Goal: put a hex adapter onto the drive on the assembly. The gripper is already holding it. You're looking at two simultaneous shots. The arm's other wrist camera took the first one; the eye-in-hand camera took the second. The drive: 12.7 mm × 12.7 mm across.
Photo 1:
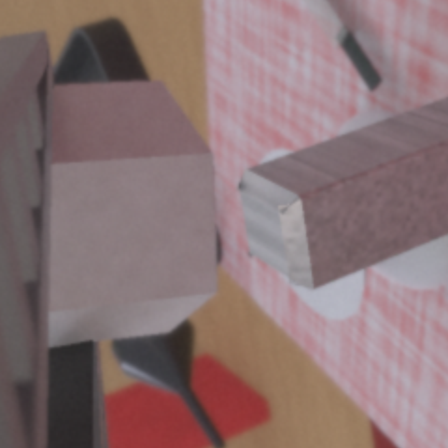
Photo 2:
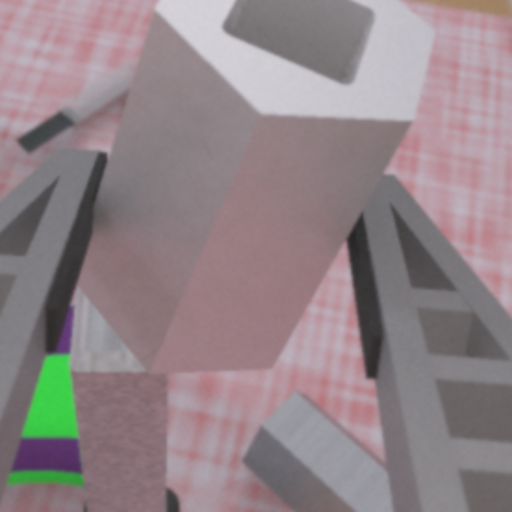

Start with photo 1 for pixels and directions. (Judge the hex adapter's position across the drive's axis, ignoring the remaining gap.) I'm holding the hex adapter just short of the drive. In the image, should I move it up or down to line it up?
down
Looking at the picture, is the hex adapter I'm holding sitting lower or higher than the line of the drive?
higher
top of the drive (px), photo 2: (120, 319)
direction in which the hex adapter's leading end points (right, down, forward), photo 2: [-0.27, 0.72, 0.64]
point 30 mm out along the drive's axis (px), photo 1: (42, 318)
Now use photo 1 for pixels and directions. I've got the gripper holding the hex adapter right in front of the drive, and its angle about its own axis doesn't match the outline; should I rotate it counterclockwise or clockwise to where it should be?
Rotate it 19.5° counterclockwise.
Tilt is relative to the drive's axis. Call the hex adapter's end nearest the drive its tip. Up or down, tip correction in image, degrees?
Up 13.6°
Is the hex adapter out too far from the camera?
No
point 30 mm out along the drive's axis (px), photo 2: (114, 178)
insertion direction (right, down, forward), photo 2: [-0.05, 0.70, 0.72]
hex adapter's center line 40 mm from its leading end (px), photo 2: (295, 35)
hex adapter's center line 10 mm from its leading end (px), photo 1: (86, 213)
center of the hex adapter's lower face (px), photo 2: (190, 278)
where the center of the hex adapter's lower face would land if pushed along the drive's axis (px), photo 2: (188, 333)
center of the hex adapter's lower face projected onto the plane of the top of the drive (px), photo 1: (262, 172)
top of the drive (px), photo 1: (263, 233)
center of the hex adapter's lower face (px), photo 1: (167, 206)
